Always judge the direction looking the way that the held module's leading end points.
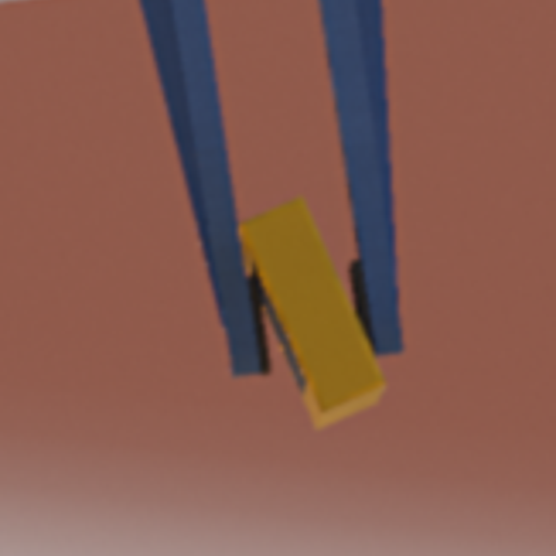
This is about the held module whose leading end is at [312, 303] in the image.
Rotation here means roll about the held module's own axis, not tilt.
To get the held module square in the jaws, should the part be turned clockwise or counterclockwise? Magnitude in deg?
counterclockwise, 15 degrees
